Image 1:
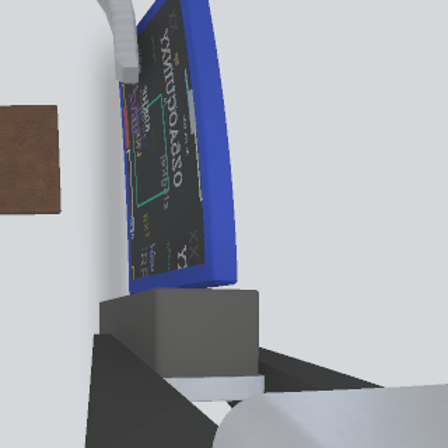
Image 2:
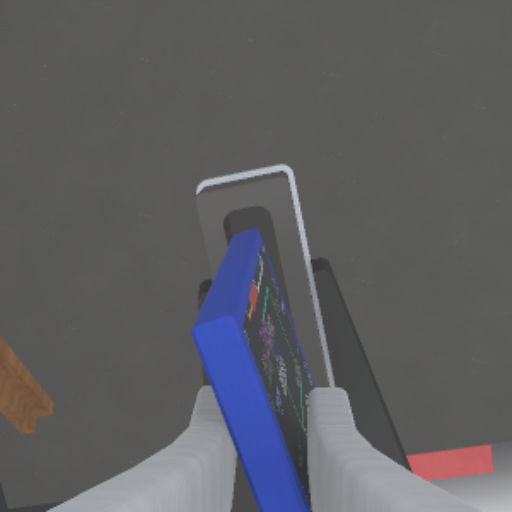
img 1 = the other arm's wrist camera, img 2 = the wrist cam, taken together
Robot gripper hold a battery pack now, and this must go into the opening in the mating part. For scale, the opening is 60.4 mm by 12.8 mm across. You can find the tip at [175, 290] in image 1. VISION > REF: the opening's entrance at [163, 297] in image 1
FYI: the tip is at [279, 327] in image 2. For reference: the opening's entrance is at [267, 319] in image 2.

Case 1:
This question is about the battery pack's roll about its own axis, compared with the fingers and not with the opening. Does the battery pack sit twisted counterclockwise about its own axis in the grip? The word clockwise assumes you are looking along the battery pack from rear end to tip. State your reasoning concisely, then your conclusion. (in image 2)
Across its tip, its midline runs from [270, 331] to [289, 324]
Square in the fingers, that would run from [269, 327] to [290, 327]
So it's rolled about 20° counterclockwise
Answer: Yes
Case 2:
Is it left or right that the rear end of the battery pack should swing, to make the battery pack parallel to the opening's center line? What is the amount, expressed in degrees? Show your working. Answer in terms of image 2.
Tip at [279, 327]
50 mm back along its center line: [276, 398]
If it were straight, that would be at [279, 397]
The difference has a component of 3.0 px left
At about 5.0 px/mm, that's 3.0 / 5.0 = 0.6 mm
Its rear end leans asin(0.6 / 50) = 1° that way, so its tip points right
Answer: 1° right
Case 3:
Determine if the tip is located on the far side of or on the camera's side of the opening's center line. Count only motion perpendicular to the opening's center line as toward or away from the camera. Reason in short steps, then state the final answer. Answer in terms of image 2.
Image 2: tip at [279, 327], opening at [267, 319]
Image 1: tip at [175, 290], opening at [163, 297]
Let g be the gap along the axis, d the offset away from image 2's camera, and s the offset to the right in image 2
s ≈ 3.3 mm
In image 2 it looks 2.0 mm out along the axis: 0.27 g + 0.96 d - 0.03 s = 2.0
In image 1 it looks 1.7 mm out along the axis: 1.0 g + 0.05 d = 1.7
Solving: g = 1.6 mm, d = 1.7 mm
Answer: Far side
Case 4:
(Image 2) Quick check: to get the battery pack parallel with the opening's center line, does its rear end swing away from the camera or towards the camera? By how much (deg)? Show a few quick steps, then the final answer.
If it were straight, the battery pack would be seen about 16° from end-on
It's seen about 16° from end-on
Its rear end leans 16 - 16 = 0°
Answer: 0°
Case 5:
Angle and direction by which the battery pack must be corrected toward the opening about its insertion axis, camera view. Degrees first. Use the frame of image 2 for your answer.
8° clockwise
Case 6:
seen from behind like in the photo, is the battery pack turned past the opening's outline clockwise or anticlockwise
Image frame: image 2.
anticlockwise
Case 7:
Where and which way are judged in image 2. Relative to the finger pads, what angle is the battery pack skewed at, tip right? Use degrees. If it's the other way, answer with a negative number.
1
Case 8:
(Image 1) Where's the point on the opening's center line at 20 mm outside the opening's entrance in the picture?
[162, 225]
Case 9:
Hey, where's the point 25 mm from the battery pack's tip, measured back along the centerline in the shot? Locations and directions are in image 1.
[172, 201]
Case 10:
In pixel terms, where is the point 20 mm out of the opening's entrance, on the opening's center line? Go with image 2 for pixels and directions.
[266, 341]
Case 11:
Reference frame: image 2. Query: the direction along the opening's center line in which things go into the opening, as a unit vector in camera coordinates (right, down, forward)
[0.05, -0.19, 0.98]
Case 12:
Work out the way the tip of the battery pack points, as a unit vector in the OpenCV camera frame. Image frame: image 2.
[0.07, -0.19, 0.98]
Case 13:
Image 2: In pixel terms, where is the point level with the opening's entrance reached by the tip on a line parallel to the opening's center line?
[279, 326]
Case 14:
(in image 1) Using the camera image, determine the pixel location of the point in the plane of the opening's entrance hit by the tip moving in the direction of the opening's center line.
[175, 296]
